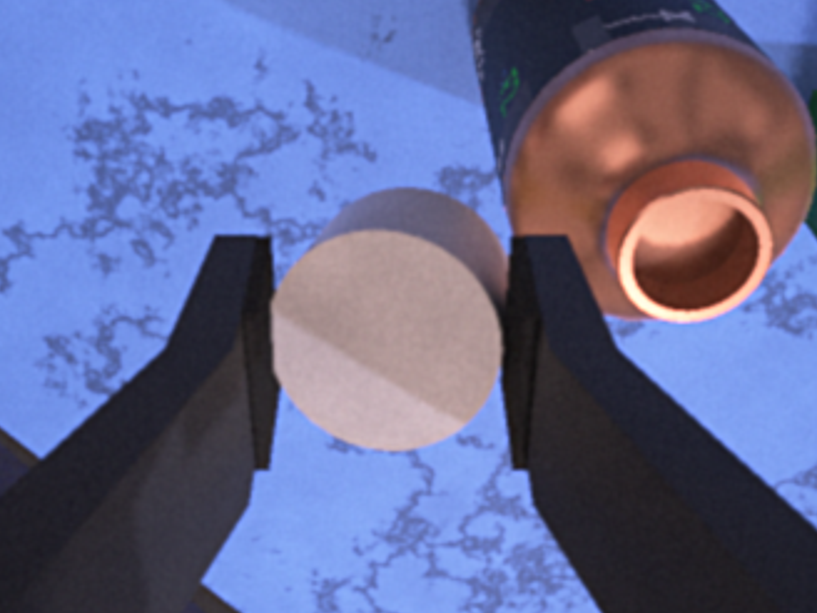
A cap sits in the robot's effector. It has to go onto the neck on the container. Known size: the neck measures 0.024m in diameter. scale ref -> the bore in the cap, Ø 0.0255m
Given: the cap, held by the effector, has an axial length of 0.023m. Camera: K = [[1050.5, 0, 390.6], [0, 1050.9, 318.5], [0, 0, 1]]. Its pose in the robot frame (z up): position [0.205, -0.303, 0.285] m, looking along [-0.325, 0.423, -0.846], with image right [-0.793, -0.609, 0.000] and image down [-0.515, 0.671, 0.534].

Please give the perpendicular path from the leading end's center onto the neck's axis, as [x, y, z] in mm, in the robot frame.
[-34.7, -27.0, 0.0]
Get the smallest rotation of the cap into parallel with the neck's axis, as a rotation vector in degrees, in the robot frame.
[-3, -15, 0]
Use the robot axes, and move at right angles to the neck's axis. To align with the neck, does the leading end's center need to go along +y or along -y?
-y
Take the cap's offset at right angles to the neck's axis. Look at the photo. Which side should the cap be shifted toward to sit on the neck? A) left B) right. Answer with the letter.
B
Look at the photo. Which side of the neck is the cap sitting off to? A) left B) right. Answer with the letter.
A
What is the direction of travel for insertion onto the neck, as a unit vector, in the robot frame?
[0.00, 0.00, -1.00]
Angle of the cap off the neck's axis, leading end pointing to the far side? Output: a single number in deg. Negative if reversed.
14
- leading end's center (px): x=410, y=286
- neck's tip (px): x=695, y=257
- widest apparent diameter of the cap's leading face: 205 px
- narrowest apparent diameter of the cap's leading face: 190 px
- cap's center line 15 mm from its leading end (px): x=392, y=323
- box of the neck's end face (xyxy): [620, 189, 771, 321]
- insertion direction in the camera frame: [0.00, -0.53, 0.85]
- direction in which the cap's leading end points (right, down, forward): [0.18, -0.36, 0.92]
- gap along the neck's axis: 8.4 mm
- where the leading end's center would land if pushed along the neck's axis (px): x=409, y=259
